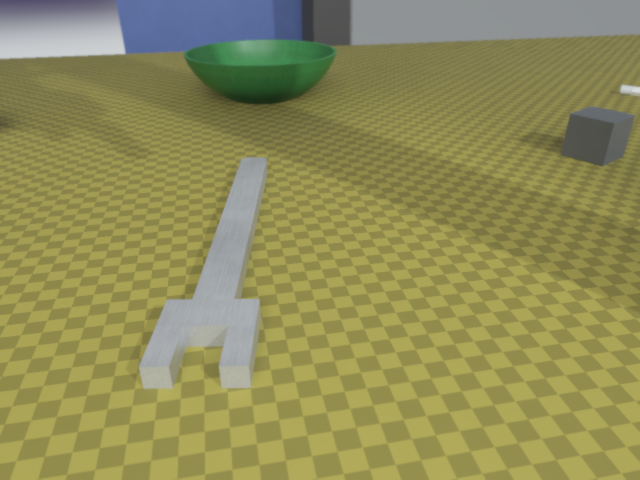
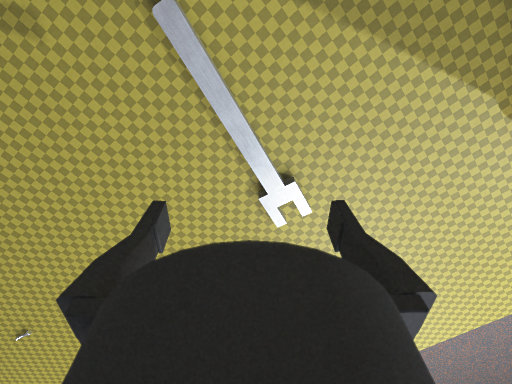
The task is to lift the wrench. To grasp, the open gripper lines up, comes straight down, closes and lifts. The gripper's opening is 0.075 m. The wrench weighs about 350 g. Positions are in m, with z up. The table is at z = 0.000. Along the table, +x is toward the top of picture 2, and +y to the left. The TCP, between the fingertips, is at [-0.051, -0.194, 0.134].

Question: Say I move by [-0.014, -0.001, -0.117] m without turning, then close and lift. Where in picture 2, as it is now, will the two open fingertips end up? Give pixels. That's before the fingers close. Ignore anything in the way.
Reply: [206, 145] and [295, 145]

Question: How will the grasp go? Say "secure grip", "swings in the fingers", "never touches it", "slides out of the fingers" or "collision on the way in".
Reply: never touches it

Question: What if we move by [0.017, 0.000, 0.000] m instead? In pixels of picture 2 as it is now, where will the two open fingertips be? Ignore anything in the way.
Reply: [162, 183] and [333, 182]

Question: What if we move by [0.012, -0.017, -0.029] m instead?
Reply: [210, 164] and [350, 164]

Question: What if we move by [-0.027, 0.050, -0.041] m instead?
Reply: [111, 211] and [230, 210]

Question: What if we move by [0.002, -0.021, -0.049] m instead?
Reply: [221, 163] and [344, 163]

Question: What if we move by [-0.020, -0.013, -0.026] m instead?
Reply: [206, 216] and [335, 215]

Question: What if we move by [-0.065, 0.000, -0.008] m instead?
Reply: [188, 292] and [311, 291]

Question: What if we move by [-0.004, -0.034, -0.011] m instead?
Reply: [241, 207] and [387, 207]

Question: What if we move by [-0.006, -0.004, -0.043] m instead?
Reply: [194, 181] and [317, 180]
